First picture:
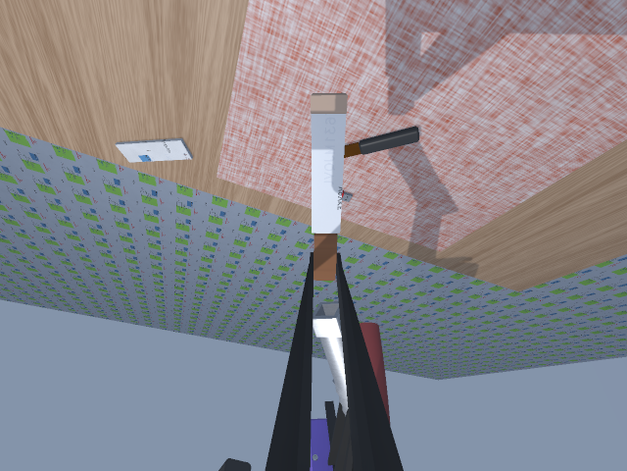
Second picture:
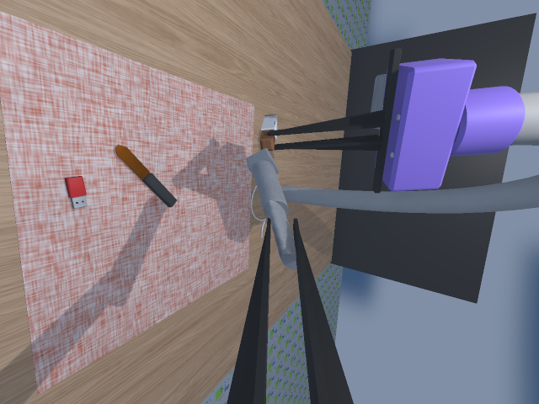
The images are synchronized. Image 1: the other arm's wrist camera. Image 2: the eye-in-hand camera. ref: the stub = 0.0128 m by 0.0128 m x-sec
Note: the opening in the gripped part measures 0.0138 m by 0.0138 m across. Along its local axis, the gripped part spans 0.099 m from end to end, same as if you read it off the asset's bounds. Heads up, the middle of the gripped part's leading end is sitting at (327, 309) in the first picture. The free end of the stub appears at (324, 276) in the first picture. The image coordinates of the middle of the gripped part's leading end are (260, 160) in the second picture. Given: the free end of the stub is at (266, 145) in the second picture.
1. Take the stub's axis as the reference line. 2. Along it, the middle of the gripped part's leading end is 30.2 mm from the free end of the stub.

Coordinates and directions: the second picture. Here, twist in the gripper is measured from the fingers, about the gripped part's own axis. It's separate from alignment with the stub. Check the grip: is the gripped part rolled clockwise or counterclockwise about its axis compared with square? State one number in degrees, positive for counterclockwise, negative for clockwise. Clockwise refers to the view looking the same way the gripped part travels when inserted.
24
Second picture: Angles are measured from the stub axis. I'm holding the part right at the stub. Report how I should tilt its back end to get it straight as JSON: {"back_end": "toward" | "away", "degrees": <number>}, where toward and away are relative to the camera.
{"back_end": "toward", "degrees": 13}
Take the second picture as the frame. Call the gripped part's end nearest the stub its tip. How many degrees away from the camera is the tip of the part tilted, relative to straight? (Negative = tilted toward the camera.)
-13°
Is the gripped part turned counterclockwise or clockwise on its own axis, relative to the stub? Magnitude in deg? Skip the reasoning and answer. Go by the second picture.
counterclockwise, 20 degrees
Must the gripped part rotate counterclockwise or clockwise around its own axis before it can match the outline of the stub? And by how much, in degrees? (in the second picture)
clockwise, 20 degrees
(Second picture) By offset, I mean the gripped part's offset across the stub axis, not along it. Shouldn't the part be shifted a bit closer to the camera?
Yes
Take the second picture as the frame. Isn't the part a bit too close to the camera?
No
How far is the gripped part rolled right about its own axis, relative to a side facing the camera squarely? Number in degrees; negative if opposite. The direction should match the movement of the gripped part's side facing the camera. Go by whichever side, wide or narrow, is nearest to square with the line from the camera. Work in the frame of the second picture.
-13
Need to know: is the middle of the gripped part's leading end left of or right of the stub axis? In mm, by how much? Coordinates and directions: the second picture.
left, 2.5 mm
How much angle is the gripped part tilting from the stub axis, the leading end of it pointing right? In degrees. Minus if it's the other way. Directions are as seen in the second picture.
-18
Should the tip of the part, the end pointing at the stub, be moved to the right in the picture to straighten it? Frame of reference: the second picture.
Yes
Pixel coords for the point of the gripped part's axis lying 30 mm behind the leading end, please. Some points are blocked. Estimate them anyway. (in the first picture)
(339, 347)
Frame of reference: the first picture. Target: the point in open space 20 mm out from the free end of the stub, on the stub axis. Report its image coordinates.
(323, 301)
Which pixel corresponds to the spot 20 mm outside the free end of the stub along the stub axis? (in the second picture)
(265, 152)
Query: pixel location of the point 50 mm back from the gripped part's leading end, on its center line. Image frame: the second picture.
(273, 202)
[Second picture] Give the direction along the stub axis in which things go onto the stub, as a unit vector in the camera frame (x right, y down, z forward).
[0.07, -0.52, 0.85]
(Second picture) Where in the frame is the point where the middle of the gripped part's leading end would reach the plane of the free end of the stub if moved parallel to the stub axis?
(263, 148)
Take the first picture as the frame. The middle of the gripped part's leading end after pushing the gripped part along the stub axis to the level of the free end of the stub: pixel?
(329, 272)
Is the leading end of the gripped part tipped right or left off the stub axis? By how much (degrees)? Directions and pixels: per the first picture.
left, 18 degrees
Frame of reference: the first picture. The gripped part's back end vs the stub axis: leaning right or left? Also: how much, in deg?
right, 18 degrees
